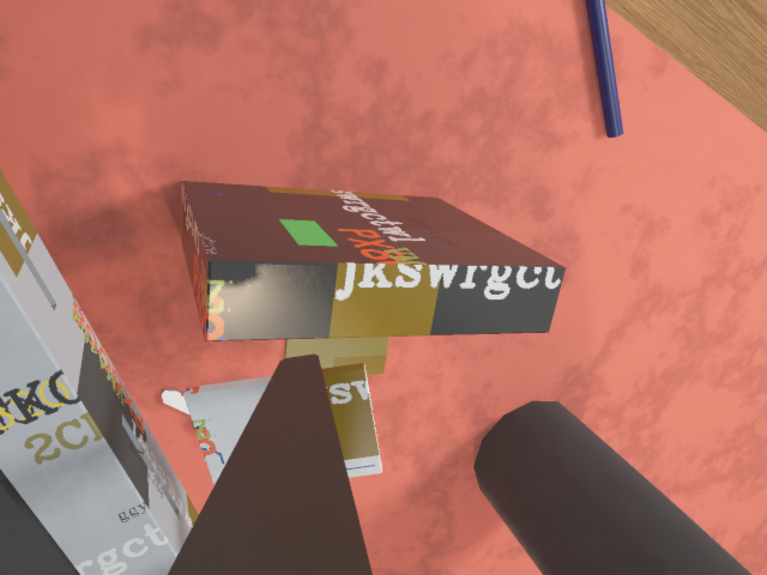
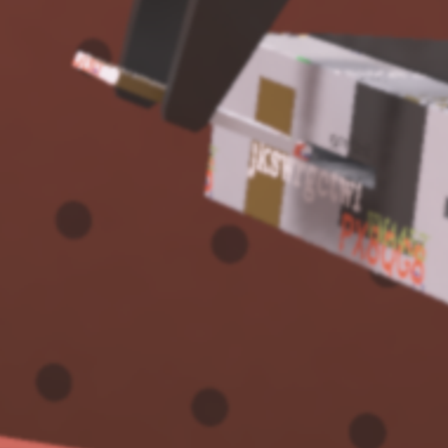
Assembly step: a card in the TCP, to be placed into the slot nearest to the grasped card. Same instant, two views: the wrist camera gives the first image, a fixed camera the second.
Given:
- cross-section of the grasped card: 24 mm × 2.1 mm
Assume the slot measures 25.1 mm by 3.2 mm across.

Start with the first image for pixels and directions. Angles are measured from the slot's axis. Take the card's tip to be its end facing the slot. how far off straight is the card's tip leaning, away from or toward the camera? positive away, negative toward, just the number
+10°

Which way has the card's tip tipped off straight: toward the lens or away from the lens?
Away from the lens, by 10°.

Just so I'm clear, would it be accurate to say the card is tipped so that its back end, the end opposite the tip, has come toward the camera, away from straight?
Yes

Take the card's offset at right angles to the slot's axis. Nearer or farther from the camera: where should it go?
farther

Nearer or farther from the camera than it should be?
nearer

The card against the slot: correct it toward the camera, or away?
away

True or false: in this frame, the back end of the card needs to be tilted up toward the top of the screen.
True
